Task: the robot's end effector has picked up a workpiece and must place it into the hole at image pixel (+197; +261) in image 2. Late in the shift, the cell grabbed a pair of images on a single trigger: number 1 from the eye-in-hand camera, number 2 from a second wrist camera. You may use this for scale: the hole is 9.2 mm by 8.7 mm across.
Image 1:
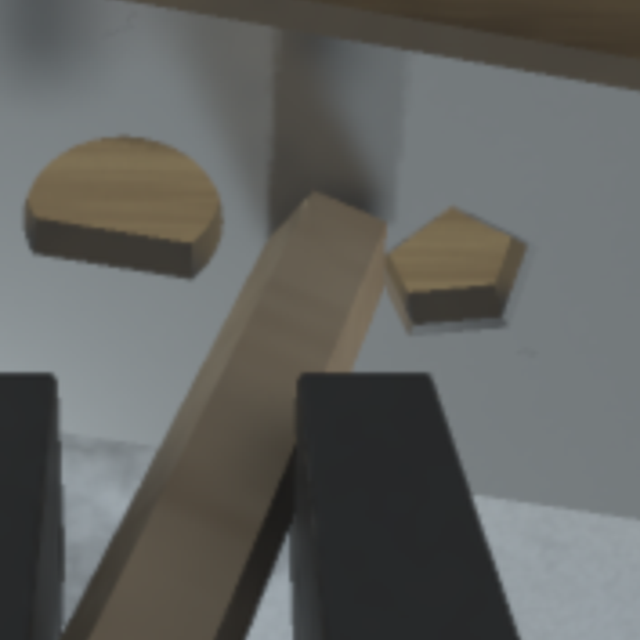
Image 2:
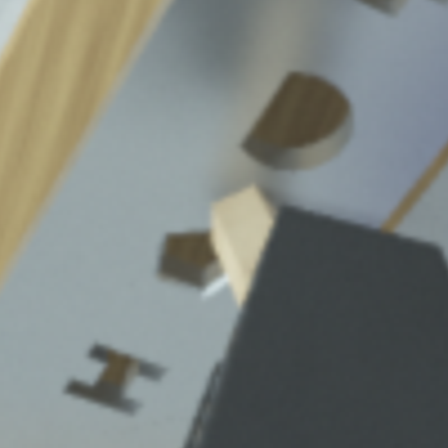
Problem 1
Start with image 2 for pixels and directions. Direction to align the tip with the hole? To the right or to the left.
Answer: Left

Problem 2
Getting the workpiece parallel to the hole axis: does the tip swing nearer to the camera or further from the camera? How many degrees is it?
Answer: 13° nearer

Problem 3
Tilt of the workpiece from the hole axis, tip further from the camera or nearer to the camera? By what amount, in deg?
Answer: 13° further

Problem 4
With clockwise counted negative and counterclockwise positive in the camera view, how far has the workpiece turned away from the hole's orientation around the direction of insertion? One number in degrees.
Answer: +12°

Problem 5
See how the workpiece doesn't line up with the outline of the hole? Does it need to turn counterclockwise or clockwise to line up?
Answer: clockwise

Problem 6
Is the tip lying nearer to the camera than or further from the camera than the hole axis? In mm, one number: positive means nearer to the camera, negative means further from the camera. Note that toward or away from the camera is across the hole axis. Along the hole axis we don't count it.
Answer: 7
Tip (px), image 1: (331, 250)
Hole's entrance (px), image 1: (456, 276)
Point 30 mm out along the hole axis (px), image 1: (523, 614)
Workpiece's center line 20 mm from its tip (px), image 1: (259, 408)
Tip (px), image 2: (243, 220)
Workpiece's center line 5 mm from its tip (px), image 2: (254, 242)
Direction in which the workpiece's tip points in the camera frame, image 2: [-0.27, -0.42, 0.87]
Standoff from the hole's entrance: 1 mm
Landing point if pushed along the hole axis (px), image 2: (243, 213)
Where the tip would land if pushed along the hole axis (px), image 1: (329, 239)

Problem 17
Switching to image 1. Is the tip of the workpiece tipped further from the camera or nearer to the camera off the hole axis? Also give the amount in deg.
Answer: 11° further

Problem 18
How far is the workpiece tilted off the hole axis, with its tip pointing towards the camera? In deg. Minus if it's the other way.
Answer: -11
